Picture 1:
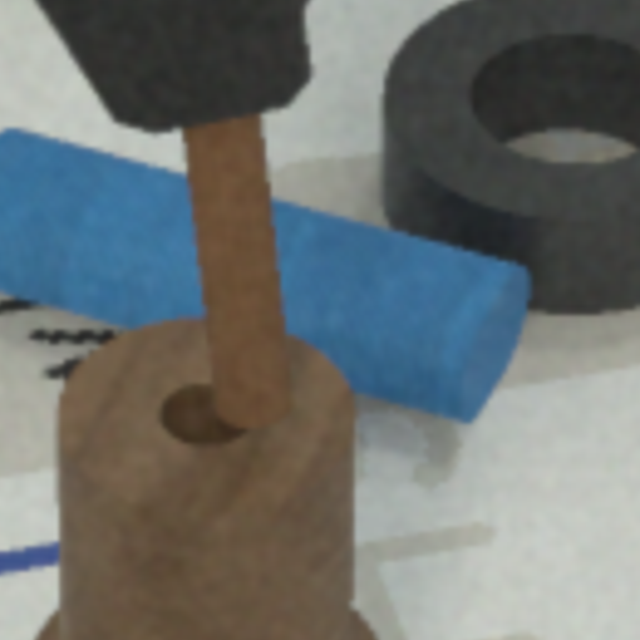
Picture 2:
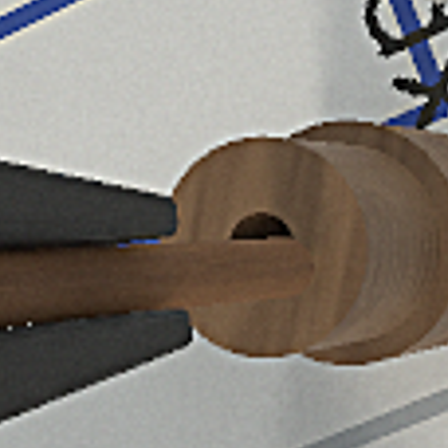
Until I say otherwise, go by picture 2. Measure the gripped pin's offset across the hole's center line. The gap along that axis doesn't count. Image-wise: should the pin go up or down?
Up
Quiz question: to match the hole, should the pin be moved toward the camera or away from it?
Away from it
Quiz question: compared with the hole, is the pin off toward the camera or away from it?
Toward it
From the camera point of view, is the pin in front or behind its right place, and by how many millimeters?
In front, 2.7 mm
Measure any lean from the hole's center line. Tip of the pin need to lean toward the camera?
No
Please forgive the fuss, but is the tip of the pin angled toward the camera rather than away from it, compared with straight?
Yes
